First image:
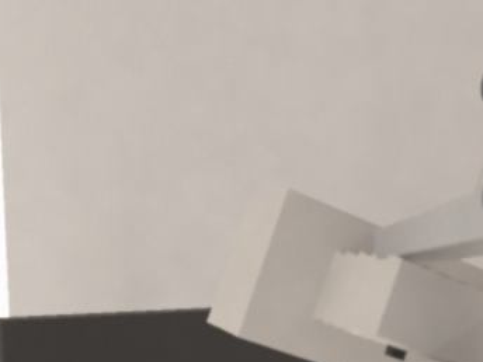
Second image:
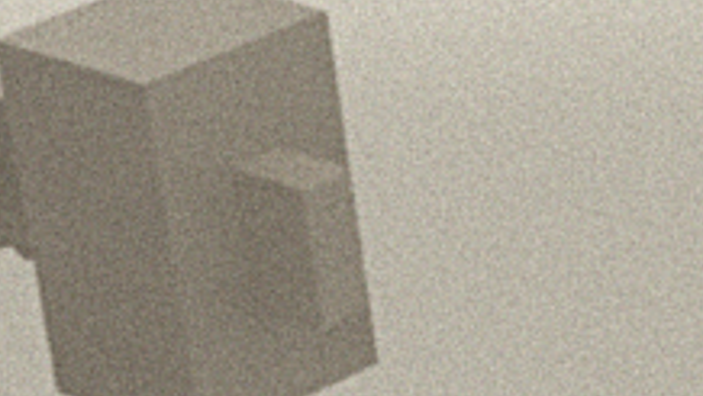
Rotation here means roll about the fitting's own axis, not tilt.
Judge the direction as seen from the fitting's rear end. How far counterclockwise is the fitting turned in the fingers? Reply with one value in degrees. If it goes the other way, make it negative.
-20
